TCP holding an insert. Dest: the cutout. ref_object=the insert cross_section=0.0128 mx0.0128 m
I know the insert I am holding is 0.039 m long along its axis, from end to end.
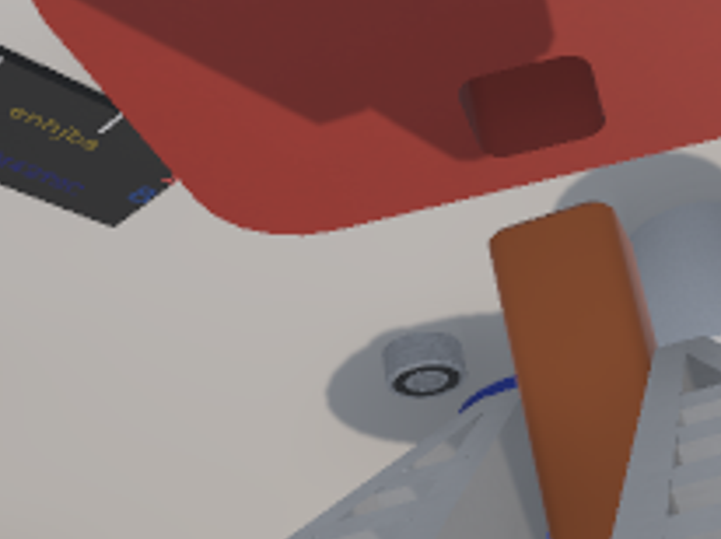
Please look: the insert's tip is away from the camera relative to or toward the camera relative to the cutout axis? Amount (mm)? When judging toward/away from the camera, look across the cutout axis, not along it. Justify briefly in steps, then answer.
Tip at (561, 240), cutout at (534, 108)
Gap along the axis ≈ 11.5 mm
Pushed straight in, it lands at (541, 146)
Its miss has a component of 37.9 px away from the camera
Scale that way ≈ 6.19 px/mm
Offset = 37.9 / 6.19 = 6.1 mm
Answer: away, 6.1 mm
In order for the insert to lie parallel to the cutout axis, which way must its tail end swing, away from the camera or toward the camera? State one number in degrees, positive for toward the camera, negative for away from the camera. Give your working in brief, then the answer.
If it were straight, the insert would be seen about 58° from end-on
It's seen about 61° from end-on
Its tail end leans 61 - 58 = 3° away from the camera, so its tip points toward the camera
Answer: 3
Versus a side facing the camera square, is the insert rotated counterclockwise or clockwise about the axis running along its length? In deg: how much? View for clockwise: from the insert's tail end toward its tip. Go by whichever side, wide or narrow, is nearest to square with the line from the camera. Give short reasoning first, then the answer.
Across its tip, its midline runs from (507, 257) to (615, 223)
Square to the camera, that would run from (505, 252) to (616, 228)
So it's rolled about 10° counterclockwise
Answer: counterclockwise, 10 degrees
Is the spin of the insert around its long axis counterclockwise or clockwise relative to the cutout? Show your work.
Across its tip, its midline runs from (507, 257) to (615, 223)
Matched to the cutout, that would run from (506, 254) to (616, 226)
So it's rolled about 6° counterclockwise
Answer: counterclockwise
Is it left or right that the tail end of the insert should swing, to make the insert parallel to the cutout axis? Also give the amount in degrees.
left, 1 degree
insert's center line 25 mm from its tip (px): (614, 471)
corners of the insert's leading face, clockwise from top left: (489, 232), (601, 197), (627, 248), (524, 280)
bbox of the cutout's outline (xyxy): [451, 49, 609, 162]
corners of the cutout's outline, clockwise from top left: (451, 82), (587, 49), (609, 132), (485, 162)
